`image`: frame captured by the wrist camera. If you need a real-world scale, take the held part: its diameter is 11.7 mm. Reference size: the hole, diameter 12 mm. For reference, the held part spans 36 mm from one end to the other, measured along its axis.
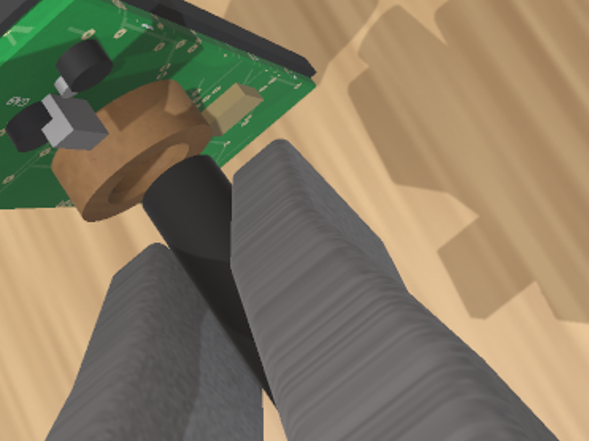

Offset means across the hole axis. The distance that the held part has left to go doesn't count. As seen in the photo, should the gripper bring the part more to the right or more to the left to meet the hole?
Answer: It should bring it more to the left.
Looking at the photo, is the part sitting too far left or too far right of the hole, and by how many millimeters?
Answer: Too far right, 2.6 mm
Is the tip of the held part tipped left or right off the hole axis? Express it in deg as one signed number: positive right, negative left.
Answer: 0.0
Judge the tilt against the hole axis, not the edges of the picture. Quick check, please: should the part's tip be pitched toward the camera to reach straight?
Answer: Yes
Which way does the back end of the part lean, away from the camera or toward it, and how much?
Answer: Toward the camera, 10.6 degrees.
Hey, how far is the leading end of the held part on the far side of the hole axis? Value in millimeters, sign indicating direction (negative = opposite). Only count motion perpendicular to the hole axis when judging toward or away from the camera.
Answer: -8.6
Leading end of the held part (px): (178, 183)
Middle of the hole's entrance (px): (149, 173)
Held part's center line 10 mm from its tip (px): (218, 240)
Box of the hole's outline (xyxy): [114, 148, 182, 199]
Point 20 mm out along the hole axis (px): (227, 287)
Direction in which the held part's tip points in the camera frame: [-0.56, -0.66, 0.50]
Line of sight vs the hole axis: 74.7°
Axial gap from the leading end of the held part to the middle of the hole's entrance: 5.9 mm
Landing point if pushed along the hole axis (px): (155, 149)
